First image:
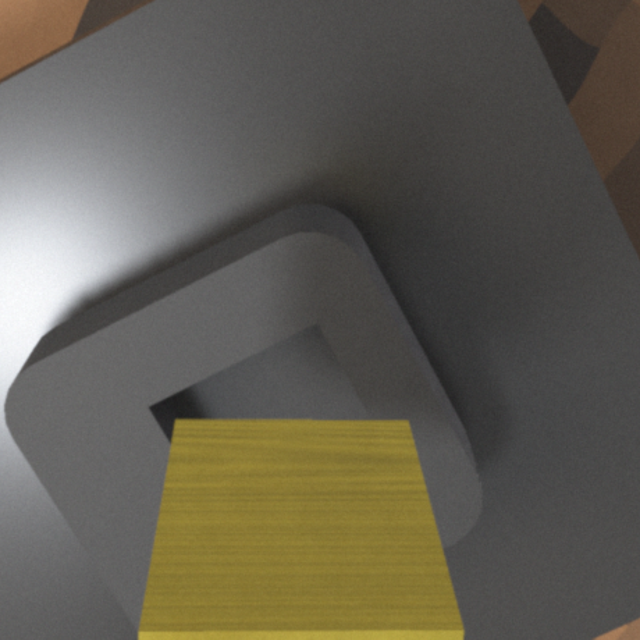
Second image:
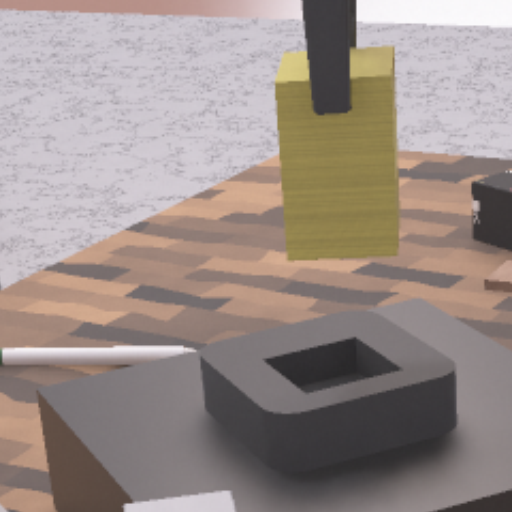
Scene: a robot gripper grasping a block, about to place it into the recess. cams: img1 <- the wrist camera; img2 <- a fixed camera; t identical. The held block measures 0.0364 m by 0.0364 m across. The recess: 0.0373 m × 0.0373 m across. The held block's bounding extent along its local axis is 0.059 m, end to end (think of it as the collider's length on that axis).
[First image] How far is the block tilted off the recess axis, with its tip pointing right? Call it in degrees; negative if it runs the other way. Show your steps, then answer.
Tip at [290, 524]
30 mm back along its center line: [294, 628]
If it were straight, that would be at [285, 630]
The difference has a component of 8.3 px right
At about 7.26 px/mm, that's 8.3 / 7.26 = 1.1 mm
Its tail end leans asin(1.1 / 30) = 2° that way, so its tip points left
So: -2

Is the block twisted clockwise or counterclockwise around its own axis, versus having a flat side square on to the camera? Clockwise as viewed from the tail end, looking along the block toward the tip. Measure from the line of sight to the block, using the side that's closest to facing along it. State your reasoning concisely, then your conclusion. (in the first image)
Across its tip, its midline runs from [176, 524] to [403, 524]
Square to the camera, that would run from [176, 529] to [403, 519]
So it's rolled about 3° clockwise
So: Clockwise

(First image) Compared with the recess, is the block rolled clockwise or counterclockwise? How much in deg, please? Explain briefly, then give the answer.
Across its tip, its midline runs from [176, 524] to [403, 524]
Matched to the recess, that would run from [191, 573] to [391, 474]
So it's rolled about 29° clockwise
So: 29° clockwise

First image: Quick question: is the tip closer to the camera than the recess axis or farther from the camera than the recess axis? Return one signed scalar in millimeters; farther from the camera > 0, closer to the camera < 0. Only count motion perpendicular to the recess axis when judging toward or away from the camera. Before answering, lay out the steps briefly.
The first image: tip at [290, 524], recess at [277, 443]
The second image: tip at [344, 239], recess at [331, 364]
Let g be the gap along the axis, d the offset away from the first image's camera, and s the offset to the right in the first image
s ≈ 3.2 mm
In the first image it looks 12.7 mm out along the axis: 0.42 g + 0.91 d - 0.01 s = 12.7
In the second image it looks 41.8 mm out along the axis: 0.93 g + 0.05 d - 0.38 s = 41.8
Solving: g = 46.7 mm, d = -7.5 mm
So: -7.5
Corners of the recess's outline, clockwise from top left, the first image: [147, 406], [317, 323], [404, 479], [239, 557]
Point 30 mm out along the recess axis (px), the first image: [271, 516]
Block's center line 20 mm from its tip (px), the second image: [341, 181]
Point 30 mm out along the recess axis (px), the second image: [326, 283]
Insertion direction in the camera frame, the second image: [0.10, 0.88, 0.46]
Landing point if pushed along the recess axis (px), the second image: [352, 367]
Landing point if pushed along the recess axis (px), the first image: [295, 408]
